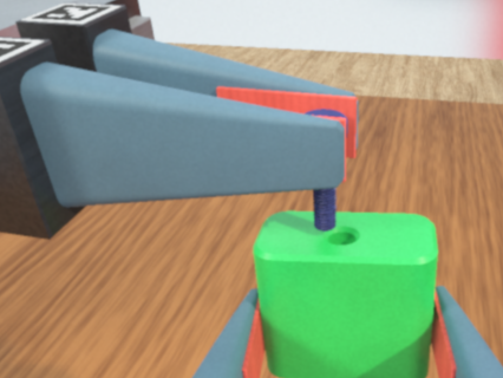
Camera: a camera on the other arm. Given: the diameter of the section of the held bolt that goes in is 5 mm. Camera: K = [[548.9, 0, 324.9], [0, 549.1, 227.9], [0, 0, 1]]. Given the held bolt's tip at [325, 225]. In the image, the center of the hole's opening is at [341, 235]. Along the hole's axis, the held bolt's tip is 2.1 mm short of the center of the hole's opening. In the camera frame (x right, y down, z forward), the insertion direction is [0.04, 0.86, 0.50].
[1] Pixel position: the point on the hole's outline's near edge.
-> [342, 242]
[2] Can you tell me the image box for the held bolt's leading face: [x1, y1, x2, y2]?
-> [314, 219, 335, 231]
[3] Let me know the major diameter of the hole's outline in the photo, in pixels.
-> 29 px
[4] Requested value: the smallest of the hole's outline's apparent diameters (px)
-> 15 px
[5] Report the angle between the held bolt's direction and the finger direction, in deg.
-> 90°
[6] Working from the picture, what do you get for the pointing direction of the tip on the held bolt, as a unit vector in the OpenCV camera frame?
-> [0.02, 0.82, 0.58]
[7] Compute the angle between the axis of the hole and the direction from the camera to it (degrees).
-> 59°
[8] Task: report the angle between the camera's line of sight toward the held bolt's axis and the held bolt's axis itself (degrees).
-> 55°
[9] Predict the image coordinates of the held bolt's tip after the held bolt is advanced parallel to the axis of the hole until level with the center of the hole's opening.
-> [325, 233]
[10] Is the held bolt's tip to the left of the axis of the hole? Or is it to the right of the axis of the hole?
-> left
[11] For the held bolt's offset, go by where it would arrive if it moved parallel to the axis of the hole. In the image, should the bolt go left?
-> No
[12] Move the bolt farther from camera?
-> No
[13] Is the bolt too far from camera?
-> Yes
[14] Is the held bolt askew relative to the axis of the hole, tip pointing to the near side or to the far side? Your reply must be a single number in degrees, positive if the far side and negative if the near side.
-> 5
